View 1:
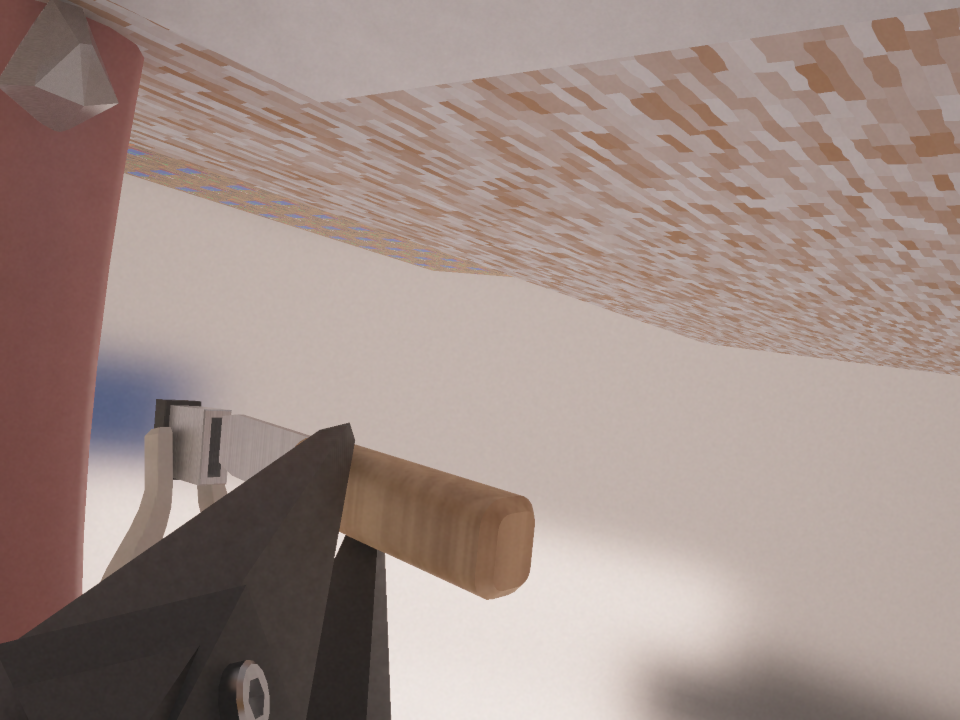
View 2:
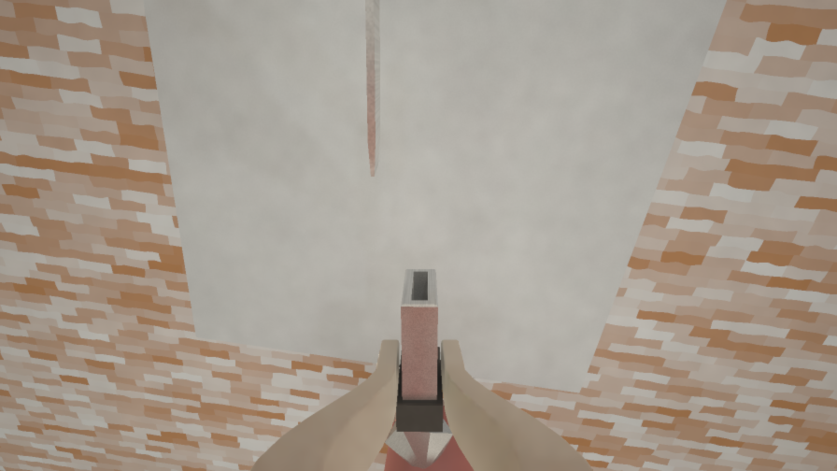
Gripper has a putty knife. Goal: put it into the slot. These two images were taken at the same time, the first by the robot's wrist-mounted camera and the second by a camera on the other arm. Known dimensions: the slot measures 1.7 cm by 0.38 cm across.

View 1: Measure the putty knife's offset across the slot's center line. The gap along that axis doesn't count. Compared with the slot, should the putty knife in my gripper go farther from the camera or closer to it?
It should go farther from the camera.

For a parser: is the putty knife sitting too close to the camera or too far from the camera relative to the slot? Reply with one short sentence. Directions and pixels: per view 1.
It is too close to the camera.

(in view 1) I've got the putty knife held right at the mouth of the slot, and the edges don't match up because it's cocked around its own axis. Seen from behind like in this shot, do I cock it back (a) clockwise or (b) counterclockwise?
a

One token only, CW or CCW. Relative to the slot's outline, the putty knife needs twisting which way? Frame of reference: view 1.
CW

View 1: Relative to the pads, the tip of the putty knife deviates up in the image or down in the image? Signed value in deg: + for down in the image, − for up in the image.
-5

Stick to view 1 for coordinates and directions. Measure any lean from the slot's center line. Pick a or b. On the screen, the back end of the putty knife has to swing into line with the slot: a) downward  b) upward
b

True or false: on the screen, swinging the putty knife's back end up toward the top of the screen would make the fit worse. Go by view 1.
False

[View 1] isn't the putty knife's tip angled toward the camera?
yes

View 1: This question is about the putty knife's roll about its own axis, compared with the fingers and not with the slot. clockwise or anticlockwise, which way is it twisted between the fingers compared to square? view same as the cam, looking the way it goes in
clockwise

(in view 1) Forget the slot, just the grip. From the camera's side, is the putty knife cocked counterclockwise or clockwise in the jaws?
clockwise
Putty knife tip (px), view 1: (222, 439)
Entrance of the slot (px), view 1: (215, 447)
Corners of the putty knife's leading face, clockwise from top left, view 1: (222, 416), (225, 416), (221, 461), (218, 462)
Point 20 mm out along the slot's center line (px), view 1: (247, 453)
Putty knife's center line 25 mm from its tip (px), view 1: (273, 458)
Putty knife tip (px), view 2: (374, 170)
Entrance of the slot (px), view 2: (420, 284)
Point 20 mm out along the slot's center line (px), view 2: (419, 205)
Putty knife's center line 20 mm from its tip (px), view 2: (373, 80)
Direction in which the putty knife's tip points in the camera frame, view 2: [-0.03, 0.92, 0.39]
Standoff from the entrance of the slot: 28 mm
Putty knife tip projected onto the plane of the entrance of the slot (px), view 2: (378, 277)
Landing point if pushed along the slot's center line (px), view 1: (179, 431)
